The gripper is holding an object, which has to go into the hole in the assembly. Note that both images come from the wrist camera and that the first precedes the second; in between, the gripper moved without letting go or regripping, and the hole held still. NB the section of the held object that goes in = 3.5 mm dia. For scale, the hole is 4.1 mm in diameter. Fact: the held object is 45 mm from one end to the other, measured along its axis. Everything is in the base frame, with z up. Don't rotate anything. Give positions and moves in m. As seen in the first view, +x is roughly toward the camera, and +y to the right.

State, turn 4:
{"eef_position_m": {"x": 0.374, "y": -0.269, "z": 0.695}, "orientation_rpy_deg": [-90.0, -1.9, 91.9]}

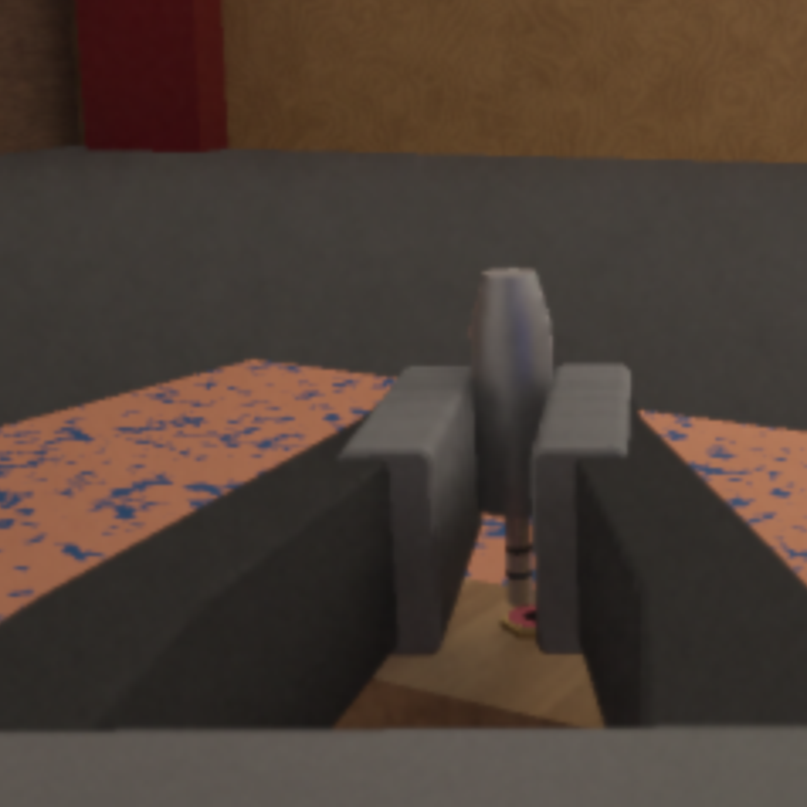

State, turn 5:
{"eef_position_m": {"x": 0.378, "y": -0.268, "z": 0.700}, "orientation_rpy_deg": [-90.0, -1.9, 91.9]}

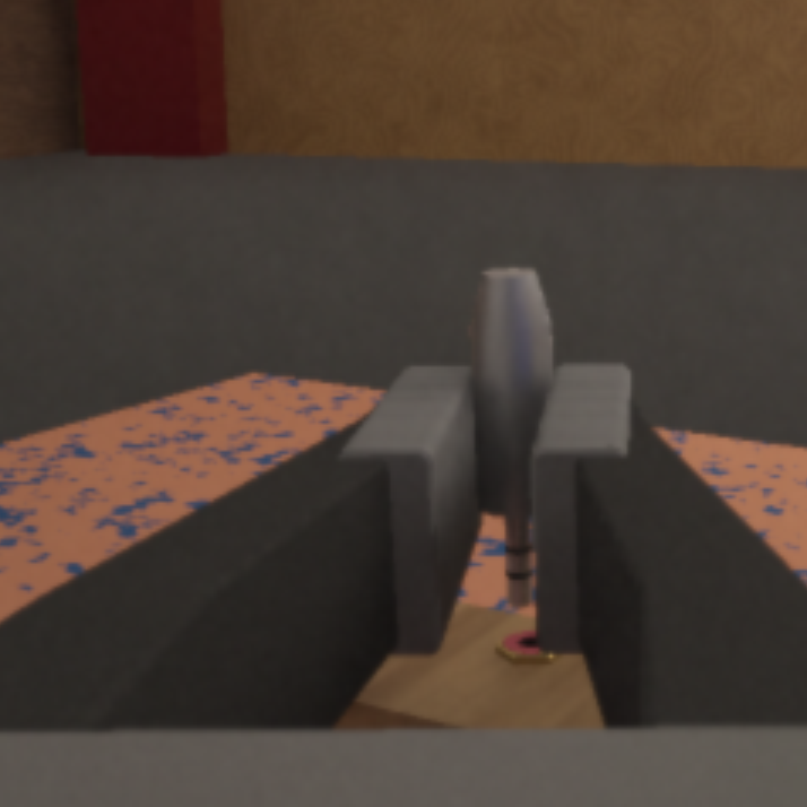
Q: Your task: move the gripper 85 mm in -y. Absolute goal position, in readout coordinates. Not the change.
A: {"x": 0.378, "y": -0.353, "z": 0.700}
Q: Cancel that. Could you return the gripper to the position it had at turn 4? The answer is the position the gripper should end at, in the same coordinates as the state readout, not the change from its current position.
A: {"x": 0.374, "y": -0.269, "z": 0.695}
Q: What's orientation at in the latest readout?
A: [-90.0, -1.9, 91.9]
